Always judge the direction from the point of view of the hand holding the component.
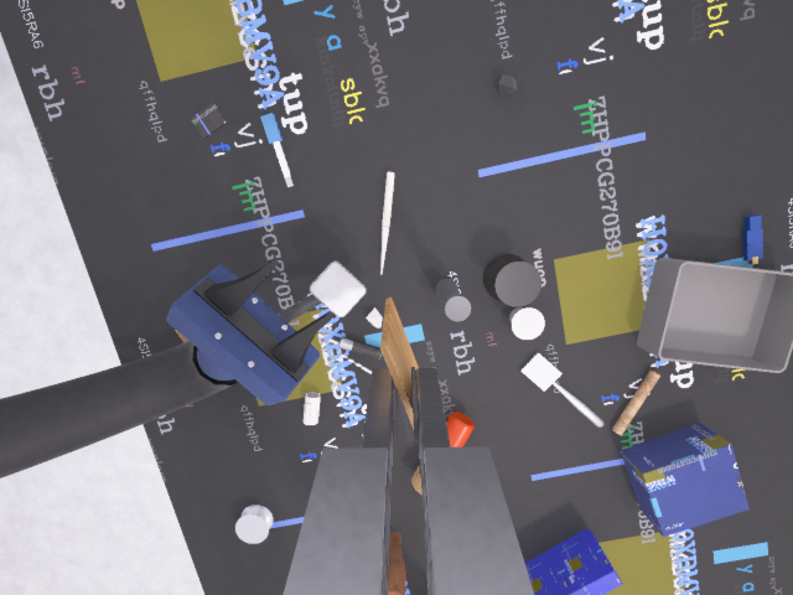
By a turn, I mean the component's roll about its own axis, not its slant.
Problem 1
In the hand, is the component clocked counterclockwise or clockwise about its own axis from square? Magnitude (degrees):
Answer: 19° counterclockwise
